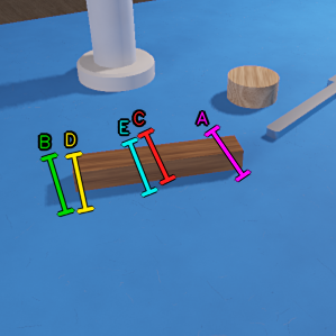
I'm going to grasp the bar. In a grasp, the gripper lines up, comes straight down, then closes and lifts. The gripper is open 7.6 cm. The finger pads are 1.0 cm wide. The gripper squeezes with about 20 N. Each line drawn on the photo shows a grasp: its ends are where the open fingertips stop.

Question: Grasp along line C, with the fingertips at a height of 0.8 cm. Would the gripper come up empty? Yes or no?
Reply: No
